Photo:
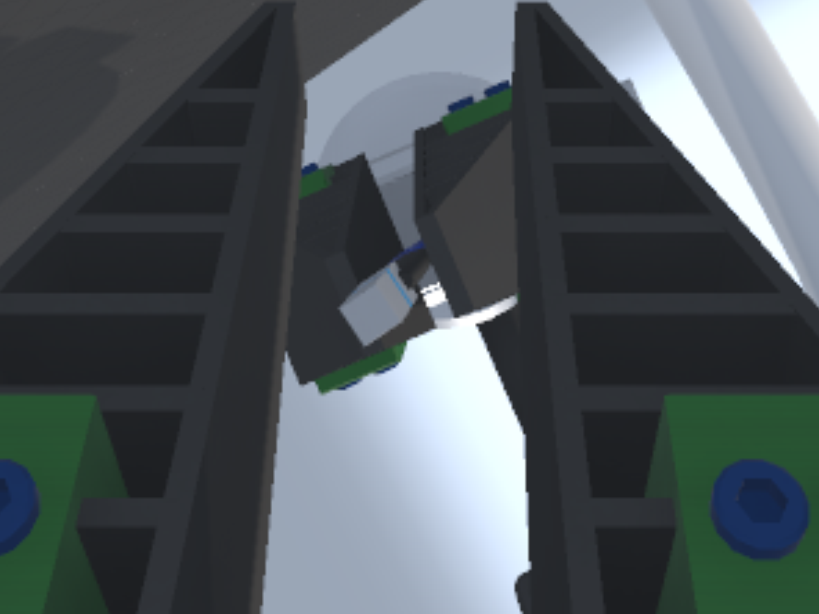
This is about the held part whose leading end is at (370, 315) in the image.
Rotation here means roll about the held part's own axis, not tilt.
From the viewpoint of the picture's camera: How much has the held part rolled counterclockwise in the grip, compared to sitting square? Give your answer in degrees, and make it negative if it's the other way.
12

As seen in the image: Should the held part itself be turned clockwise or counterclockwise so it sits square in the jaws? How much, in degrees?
12° clockwise

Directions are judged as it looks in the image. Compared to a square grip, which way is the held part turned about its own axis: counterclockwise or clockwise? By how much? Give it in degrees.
12° counterclockwise
